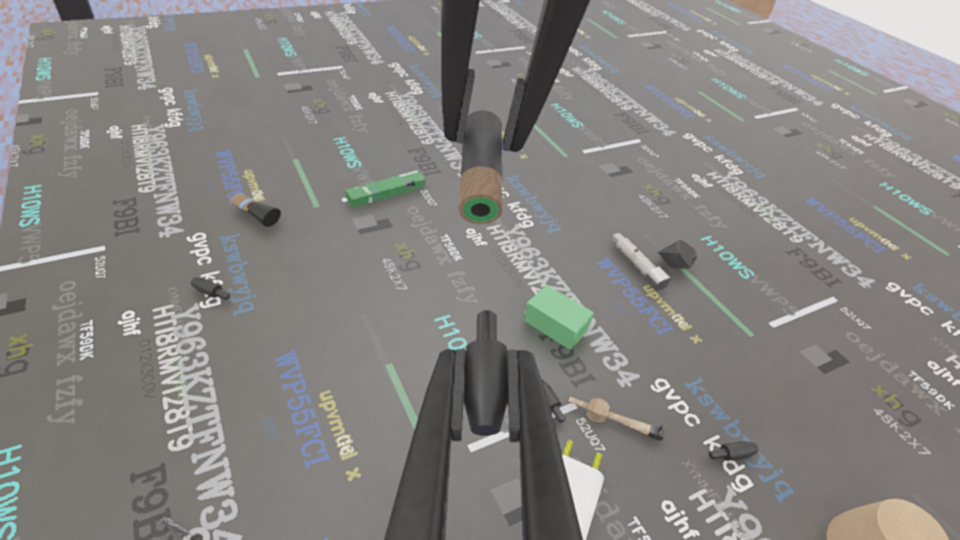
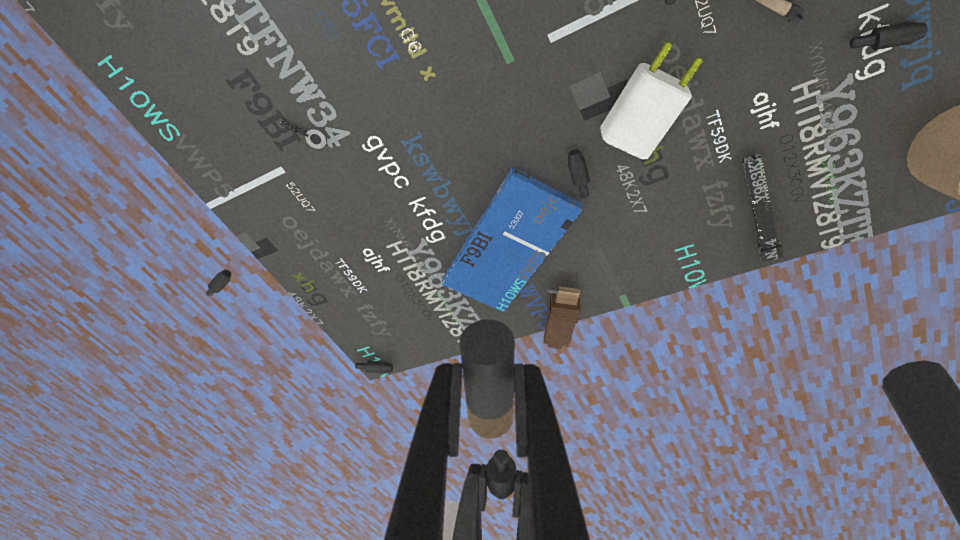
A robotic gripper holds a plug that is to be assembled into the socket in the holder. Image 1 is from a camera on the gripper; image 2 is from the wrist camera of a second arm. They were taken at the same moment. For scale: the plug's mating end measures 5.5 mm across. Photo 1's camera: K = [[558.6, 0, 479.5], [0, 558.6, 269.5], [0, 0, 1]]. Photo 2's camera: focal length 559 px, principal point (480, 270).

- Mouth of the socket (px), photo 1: (480, 209)
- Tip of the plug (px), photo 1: (486, 313)
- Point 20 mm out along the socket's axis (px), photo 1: (479, 261)
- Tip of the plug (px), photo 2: (501, 456)
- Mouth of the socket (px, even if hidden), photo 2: (490, 416)
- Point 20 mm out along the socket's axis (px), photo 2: (491, 445)
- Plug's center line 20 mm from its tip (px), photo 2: (501, 477)
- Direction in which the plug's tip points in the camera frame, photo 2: [-0.04, -0.66, -0.75]
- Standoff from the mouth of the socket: 35 mm
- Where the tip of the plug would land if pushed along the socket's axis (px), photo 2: (500, 407)
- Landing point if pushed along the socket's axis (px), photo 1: (488, 217)

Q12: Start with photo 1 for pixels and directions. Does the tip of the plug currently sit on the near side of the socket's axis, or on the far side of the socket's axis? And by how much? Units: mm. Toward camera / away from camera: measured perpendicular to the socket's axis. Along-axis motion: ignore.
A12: Far side, 3 mm

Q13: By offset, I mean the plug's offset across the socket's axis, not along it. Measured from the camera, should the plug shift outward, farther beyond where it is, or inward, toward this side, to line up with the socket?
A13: Inward

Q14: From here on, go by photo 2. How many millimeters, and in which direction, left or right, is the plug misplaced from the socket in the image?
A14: 3 mm, right

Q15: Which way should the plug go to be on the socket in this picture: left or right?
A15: left
